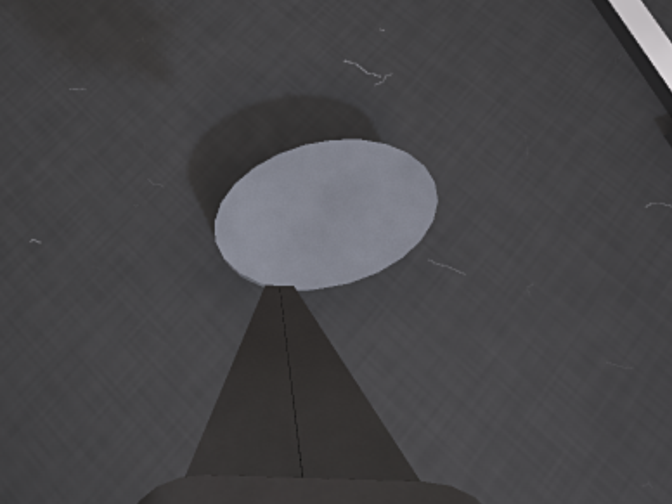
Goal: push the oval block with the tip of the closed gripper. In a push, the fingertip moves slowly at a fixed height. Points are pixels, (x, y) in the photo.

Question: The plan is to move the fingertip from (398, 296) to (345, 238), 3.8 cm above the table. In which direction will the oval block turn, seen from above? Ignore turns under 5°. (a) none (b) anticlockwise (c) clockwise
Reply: a
